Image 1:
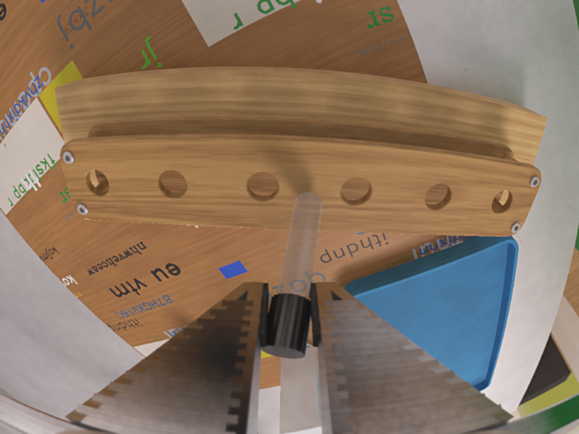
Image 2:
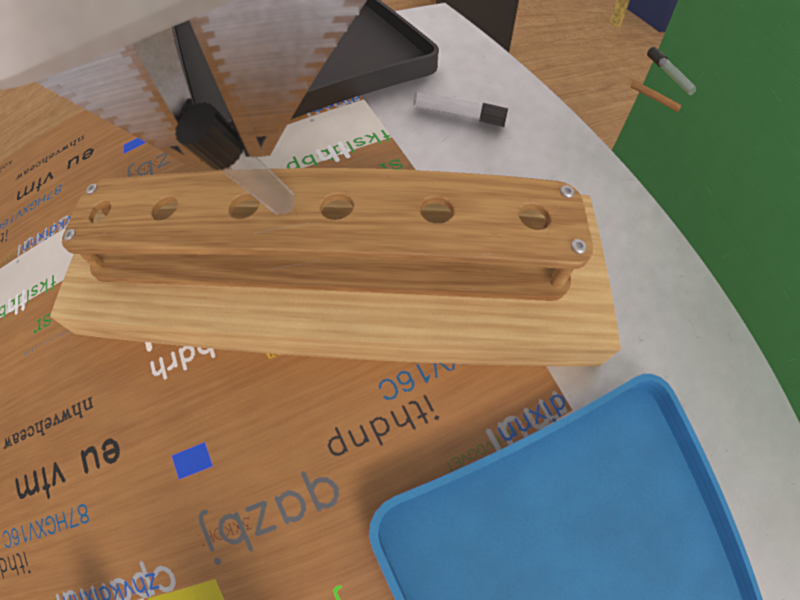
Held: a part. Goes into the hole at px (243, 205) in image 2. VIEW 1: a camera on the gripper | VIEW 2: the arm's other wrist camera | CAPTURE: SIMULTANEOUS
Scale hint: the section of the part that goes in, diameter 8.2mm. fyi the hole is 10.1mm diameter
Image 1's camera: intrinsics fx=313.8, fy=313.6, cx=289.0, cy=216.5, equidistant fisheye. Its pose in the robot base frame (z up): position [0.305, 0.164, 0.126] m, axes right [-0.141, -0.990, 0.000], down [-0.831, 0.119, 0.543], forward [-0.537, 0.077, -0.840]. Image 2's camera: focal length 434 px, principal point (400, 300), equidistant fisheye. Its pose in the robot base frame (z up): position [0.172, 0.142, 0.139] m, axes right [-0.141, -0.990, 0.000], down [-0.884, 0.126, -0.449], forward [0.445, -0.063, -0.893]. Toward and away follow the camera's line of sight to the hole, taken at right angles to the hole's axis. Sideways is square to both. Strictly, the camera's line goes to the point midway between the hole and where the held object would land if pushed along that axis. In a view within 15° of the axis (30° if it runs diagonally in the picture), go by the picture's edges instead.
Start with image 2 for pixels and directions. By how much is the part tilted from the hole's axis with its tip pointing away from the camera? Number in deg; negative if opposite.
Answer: 11.5
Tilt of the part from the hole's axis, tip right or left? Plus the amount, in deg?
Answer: right, 16.1 deg
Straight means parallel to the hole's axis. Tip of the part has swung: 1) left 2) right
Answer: 2
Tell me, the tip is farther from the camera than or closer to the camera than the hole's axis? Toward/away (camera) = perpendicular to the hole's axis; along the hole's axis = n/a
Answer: closer
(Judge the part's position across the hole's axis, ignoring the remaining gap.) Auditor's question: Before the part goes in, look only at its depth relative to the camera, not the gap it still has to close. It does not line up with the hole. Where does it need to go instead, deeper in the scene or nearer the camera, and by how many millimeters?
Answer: Deeper in the scene, 9 mm
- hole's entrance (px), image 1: (262, 186)
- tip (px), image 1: (309, 200)
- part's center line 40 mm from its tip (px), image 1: (288, 323)
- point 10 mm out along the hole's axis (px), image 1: (259, 202)
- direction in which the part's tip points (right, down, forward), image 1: [0.16, -0.76, 0.63]
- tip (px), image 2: (283, 202)
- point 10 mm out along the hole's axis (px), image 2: (234, 184)
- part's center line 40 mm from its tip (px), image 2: (212, 139)
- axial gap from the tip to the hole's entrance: 4 mm
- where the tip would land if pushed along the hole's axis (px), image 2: (286, 210)
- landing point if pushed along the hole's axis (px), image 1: (308, 194)
